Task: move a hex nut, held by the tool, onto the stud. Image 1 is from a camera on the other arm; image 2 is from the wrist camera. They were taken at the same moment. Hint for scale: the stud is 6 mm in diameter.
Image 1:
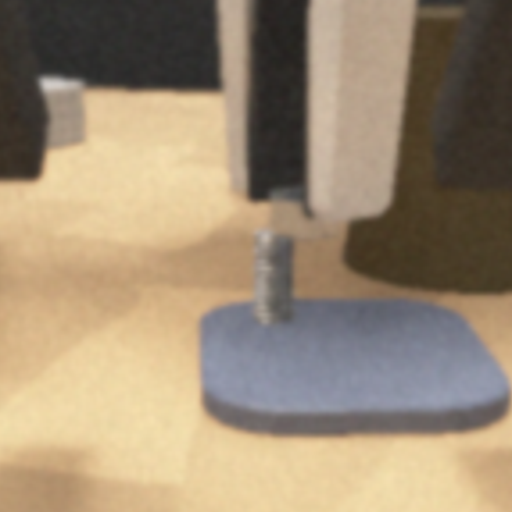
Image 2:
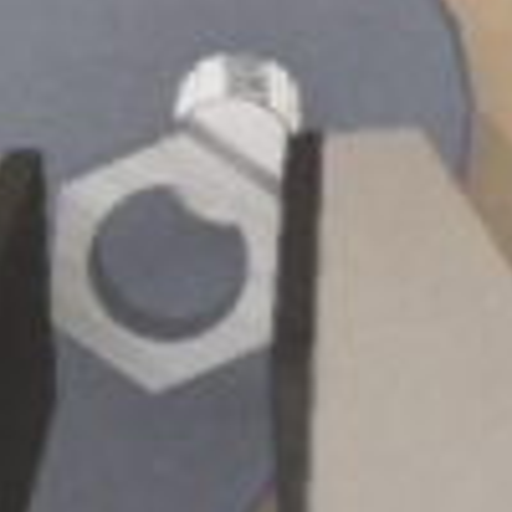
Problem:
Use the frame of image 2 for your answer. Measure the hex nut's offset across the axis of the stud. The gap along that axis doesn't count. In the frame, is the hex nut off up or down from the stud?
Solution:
down
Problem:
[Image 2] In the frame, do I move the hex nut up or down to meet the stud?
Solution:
up
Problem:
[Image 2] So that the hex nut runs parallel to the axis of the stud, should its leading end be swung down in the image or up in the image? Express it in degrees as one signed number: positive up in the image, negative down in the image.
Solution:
0
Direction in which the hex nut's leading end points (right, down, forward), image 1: [-0.04, 0.98, 0.18]
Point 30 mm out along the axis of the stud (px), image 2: [208, 301]
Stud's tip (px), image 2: [231, 161]
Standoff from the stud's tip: 0 mm
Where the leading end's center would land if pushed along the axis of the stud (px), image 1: [303, 233]
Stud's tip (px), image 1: [274, 233]
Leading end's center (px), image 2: [177, 240]
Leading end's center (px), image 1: [303, 230]
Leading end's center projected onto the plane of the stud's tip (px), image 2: [177, 238]
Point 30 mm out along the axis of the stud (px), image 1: [277, 21]
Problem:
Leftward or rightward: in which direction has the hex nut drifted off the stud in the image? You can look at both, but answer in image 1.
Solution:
Rightward
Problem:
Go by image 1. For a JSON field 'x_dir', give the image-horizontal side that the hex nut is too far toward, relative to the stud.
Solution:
right
